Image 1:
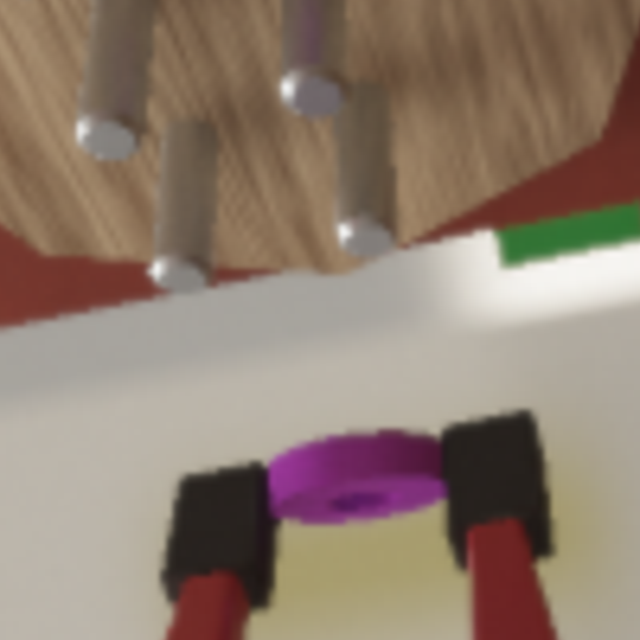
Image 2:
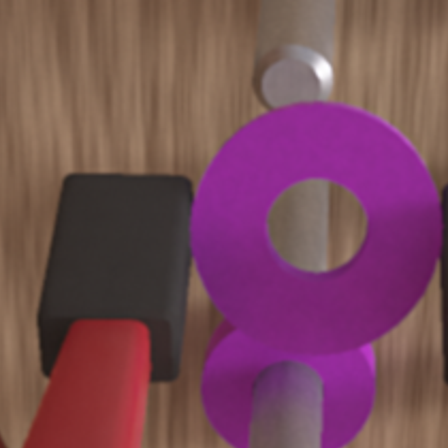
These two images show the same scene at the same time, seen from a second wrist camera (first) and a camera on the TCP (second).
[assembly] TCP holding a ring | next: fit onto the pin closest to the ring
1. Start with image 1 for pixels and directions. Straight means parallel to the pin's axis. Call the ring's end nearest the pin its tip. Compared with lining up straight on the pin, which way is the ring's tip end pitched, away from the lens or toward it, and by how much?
Toward the lens, 21°
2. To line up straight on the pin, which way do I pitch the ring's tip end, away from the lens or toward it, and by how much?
Away from the lens, 21°
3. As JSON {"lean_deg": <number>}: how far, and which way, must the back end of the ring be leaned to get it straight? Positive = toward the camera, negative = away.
{"lean_deg": 21}
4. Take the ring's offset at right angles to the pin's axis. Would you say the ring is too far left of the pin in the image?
Yes
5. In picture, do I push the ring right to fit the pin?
Yes
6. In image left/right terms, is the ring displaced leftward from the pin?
Yes
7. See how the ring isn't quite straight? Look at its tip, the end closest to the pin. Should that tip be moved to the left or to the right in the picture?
Right
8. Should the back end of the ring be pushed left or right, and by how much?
Left, 4°
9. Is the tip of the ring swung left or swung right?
It's swung left.
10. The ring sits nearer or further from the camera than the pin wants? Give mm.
Further, 3 mm.
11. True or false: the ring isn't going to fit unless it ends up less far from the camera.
True
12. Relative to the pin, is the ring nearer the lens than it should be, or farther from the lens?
Farther
